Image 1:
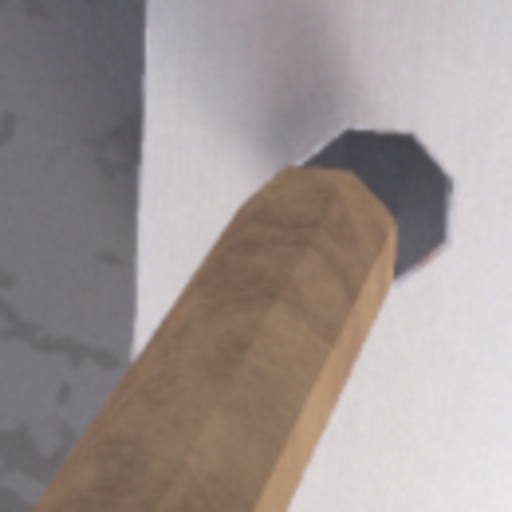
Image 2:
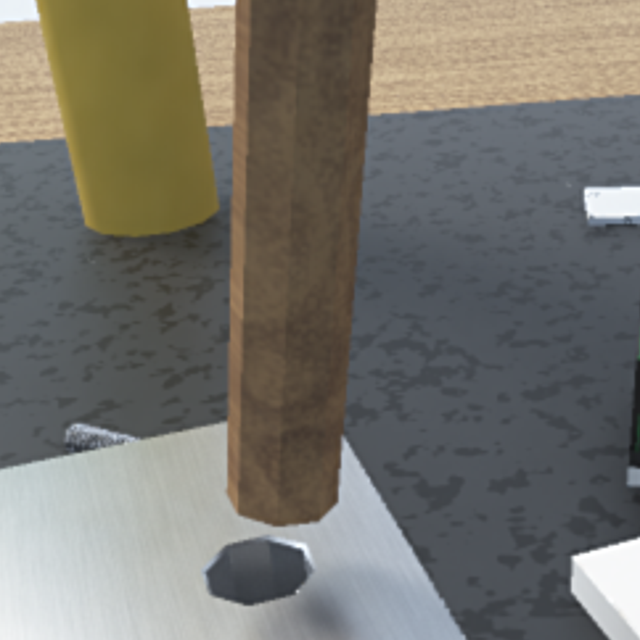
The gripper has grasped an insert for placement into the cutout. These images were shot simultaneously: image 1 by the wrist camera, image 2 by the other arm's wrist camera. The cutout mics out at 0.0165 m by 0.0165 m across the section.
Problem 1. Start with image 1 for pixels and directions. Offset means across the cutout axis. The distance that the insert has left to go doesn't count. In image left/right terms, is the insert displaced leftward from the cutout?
Yes

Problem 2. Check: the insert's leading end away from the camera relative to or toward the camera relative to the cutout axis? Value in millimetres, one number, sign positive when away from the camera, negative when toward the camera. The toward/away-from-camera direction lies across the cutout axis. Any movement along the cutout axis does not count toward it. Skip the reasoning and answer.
-0.5

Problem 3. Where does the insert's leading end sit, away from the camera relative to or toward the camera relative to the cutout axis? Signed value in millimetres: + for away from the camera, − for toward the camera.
-0.5

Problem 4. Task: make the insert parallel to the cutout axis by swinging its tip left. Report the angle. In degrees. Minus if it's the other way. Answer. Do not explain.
10

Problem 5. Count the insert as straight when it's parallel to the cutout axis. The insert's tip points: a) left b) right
b
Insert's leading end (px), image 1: [317, 243]
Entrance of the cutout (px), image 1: [372, 207]
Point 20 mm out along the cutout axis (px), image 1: [367, 281]
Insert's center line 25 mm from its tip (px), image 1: [259, 344]
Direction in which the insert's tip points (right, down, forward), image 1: [0.23, -0.45, 0.87]
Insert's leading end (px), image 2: [282, 498]
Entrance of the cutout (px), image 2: [258, 569]
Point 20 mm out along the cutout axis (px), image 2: [241, 464]
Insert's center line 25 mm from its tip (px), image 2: [289, 349]
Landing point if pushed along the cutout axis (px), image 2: [291, 563]
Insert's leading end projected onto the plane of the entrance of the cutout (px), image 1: [322, 198]

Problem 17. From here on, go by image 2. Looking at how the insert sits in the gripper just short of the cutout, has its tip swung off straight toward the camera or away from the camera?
Its tip has swung 2° toward the camera.

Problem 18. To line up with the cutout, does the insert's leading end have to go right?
No

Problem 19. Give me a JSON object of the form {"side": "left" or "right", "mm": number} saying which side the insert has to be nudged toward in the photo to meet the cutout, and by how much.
{"side": "left", "mm": 5.4}
